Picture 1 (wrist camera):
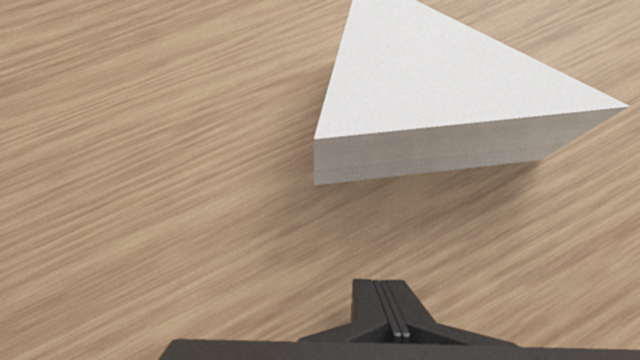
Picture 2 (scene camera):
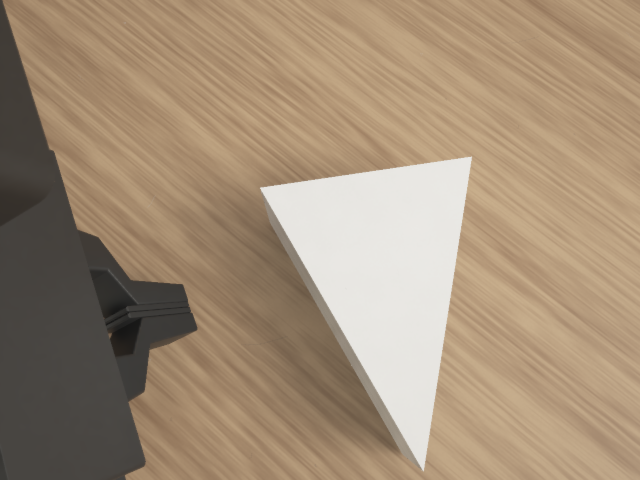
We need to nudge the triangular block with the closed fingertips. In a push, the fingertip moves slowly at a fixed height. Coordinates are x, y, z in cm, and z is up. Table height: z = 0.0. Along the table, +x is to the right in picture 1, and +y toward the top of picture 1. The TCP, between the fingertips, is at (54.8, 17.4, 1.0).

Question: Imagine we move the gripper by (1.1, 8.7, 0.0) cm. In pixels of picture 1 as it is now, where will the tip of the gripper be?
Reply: (390, 80)

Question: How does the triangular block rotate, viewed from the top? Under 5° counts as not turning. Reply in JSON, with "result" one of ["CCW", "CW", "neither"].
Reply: {"result": "CW"}
